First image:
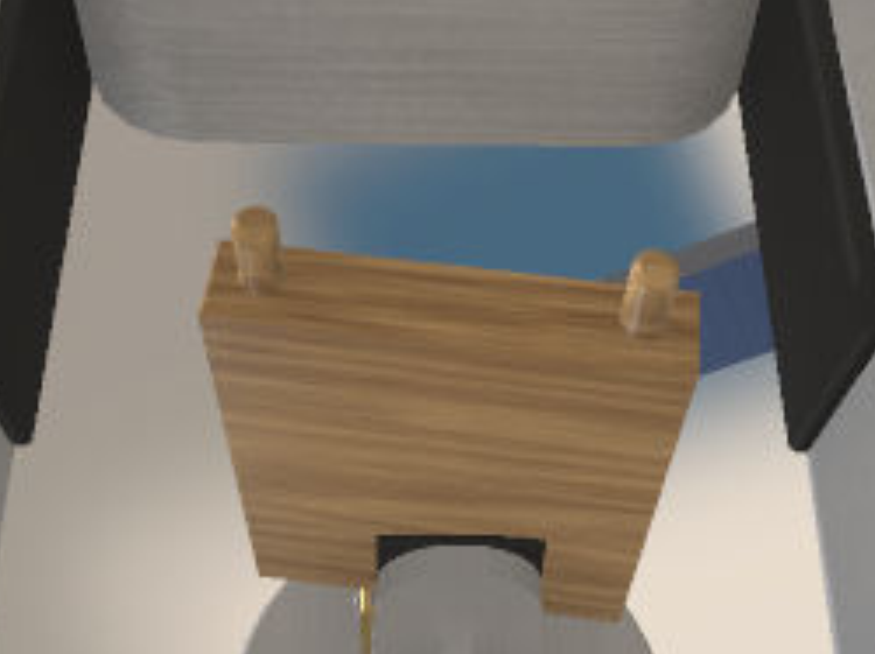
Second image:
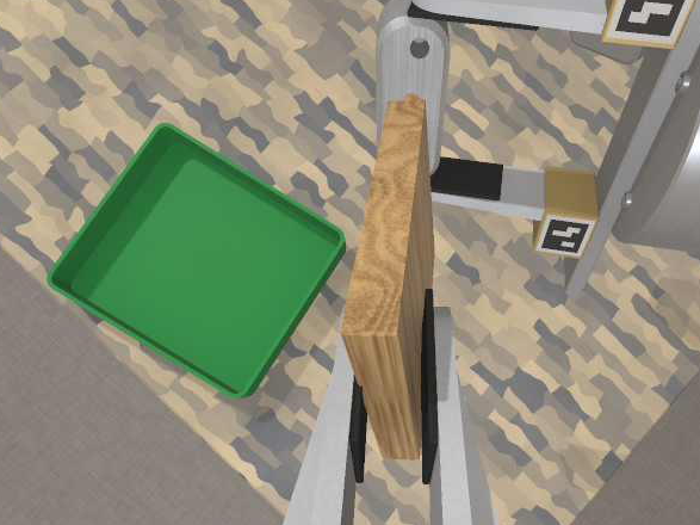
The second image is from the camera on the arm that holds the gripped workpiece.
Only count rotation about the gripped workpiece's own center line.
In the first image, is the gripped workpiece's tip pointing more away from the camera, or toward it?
toward

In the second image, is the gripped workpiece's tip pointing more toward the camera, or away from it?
away

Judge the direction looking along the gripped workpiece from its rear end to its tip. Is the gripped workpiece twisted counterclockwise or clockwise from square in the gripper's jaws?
counterclockwise
